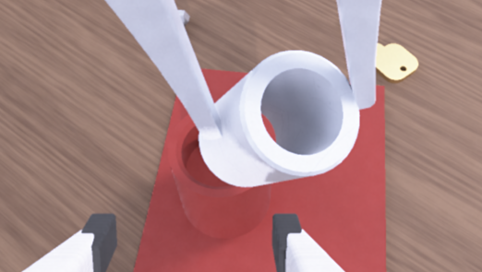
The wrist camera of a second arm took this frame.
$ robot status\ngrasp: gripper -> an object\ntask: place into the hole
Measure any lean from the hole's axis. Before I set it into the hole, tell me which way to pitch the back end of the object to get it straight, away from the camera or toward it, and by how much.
Away from the camera by 22°
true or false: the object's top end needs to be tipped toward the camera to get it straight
false
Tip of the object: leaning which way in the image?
Left
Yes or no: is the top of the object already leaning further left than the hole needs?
no
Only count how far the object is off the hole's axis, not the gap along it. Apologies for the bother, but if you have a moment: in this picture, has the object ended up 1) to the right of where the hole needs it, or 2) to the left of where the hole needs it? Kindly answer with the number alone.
1
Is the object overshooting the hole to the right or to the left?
right
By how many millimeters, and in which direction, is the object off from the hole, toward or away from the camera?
14.3 mm toward the camera
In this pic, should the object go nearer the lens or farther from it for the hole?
Farther
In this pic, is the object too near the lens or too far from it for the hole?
Too near
